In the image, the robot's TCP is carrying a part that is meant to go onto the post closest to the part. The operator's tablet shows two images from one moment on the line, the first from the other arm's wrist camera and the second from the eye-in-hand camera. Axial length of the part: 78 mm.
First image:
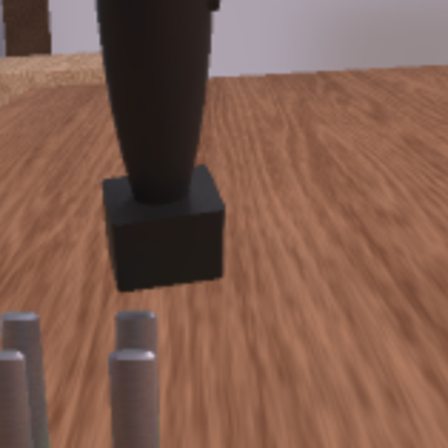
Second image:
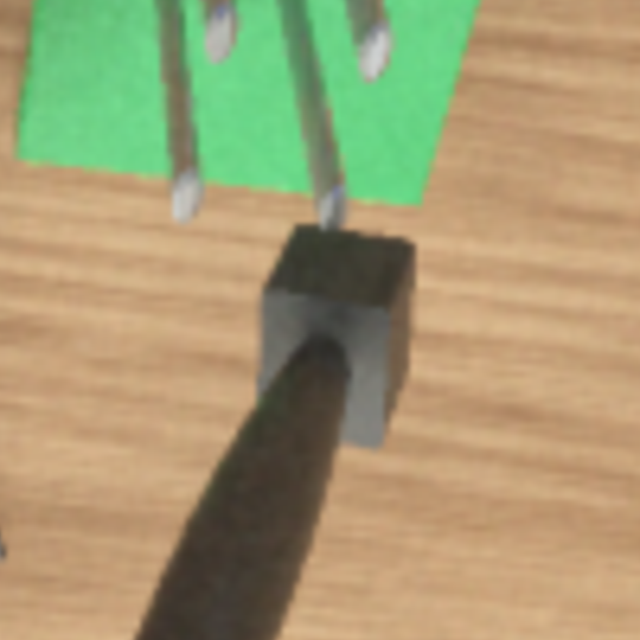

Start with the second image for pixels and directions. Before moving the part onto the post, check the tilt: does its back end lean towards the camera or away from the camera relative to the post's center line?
Towards
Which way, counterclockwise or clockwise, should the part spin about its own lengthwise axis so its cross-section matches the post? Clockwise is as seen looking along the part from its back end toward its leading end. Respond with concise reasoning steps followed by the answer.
Across its leading end, its midline runs from (291, 289) to (413, 309)
Matched to the post, that would run from (292, 280) to (412, 318)
So it's rolled about 11° counterclockwise
=> Clockwise
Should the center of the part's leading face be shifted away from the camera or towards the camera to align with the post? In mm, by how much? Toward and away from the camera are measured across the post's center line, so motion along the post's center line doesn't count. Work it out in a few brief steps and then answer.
The second image: leading end at (352, 299), post at (335, 217)
The first image: leading end at (163, 262), post at (135, 311)
Let g be the gap along the axis, d the offset away from the second image's camera, and s the offset to the right in the second image
s ≈ 0.1 mm
In the second image it looks 8.2 mm out along the axis: 0.58 g + 0.81 d = 8.2
In the first image it looks 7.6 mm out along the axis: 0.93 g + 0.12 d + 0.35 s = 7.6
Solving: g = 7.5 mm, d = 4.7 mm
=> 4.7 mm towards
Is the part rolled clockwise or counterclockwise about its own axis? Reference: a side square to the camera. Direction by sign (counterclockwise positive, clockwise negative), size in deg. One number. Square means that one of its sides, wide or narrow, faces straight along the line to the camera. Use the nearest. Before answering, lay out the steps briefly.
Across its leading end, its midline runs from (291, 289) to (413, 309)
Square to the camera, that would run from (294, 274) to (409, 323)
So it's rolled about 17° counterclockwise
=> +17
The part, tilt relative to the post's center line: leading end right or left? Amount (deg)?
19° right
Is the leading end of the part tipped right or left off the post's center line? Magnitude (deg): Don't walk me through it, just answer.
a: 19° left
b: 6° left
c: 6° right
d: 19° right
d
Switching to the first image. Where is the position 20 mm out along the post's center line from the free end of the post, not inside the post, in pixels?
(132, 187)
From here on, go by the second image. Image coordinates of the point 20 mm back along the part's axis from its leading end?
(302, 414)
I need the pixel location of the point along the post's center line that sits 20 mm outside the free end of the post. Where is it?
(359, 341)
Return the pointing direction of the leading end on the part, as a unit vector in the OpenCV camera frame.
[0.31, -0.50, 0.81]
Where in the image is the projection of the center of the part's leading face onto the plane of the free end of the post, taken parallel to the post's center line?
(343, 254)
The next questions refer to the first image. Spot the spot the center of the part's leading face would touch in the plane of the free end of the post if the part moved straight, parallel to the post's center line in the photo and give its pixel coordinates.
(164, 307)
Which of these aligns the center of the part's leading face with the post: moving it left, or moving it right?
Left
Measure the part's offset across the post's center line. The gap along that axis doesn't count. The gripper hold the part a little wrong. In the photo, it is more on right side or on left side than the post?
Right side
